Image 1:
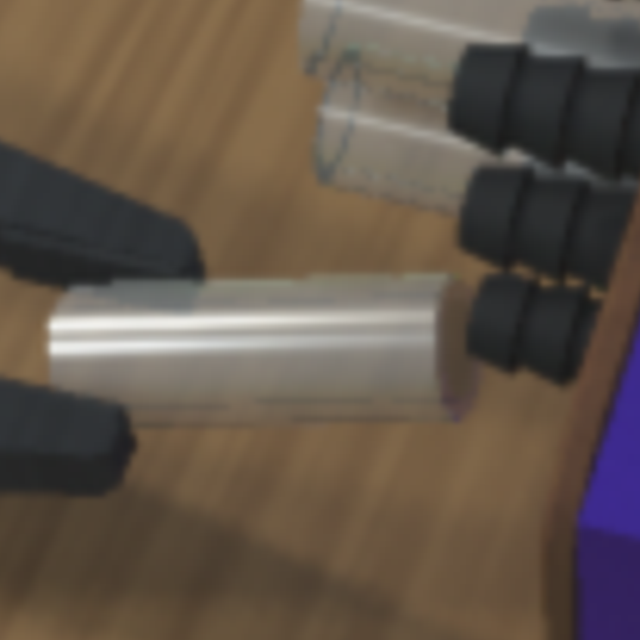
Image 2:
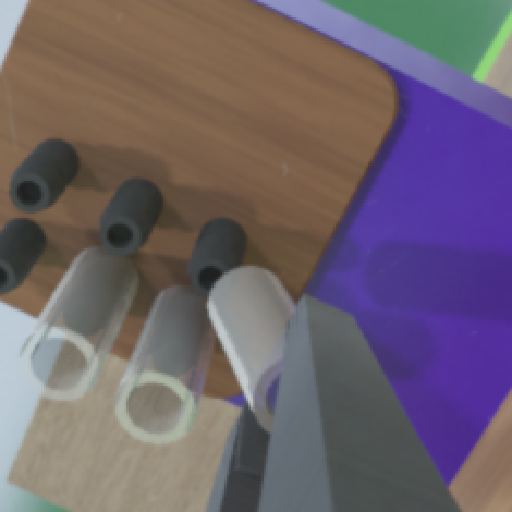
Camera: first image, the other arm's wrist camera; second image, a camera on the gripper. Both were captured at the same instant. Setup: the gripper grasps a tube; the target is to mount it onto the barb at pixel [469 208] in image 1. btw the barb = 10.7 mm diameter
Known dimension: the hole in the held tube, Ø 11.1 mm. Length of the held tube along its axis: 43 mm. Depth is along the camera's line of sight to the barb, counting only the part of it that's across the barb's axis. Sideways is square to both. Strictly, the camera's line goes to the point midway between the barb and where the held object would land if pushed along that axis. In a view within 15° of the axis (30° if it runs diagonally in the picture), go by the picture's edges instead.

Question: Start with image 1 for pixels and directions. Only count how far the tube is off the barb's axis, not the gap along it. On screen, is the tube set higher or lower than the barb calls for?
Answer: lower
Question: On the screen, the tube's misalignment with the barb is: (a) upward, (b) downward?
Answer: (b) downward
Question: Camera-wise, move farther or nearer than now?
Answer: Nearer
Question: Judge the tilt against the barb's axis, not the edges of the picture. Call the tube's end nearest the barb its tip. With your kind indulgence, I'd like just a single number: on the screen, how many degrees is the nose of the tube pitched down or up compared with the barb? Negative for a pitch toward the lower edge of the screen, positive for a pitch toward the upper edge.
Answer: +14°
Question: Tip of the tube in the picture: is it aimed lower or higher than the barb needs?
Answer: higher
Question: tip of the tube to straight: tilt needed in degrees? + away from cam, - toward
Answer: +8°
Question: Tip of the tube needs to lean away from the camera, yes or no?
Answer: Yes
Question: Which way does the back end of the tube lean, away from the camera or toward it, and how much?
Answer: Away from the camera, 8 degrees.
